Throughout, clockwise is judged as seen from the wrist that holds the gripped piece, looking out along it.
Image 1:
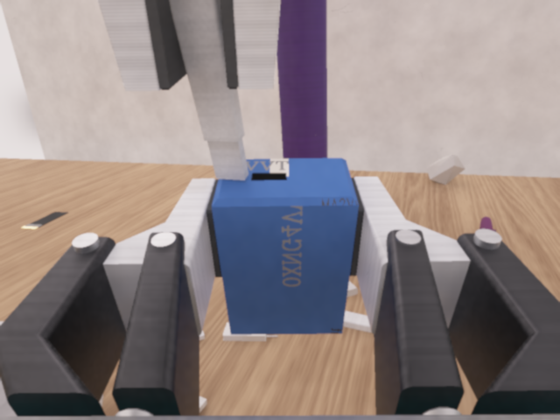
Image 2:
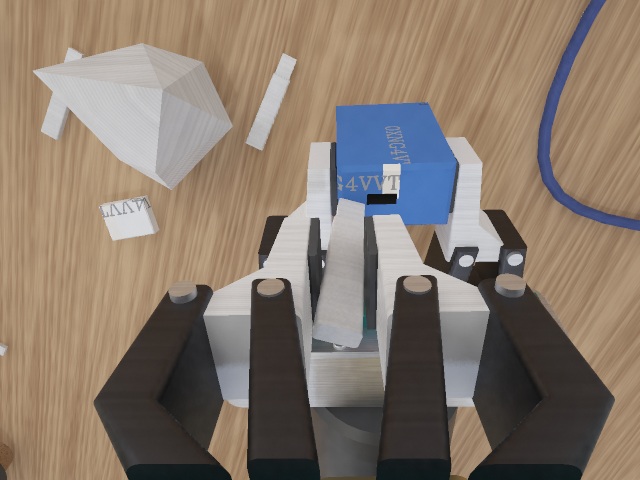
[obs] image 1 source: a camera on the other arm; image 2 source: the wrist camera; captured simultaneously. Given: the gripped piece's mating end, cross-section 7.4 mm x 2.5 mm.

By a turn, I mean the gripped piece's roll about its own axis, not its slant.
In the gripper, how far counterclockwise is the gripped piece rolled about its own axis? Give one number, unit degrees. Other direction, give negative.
-16
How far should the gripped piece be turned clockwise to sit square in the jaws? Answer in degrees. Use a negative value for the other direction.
-16
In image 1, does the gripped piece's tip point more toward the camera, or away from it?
away
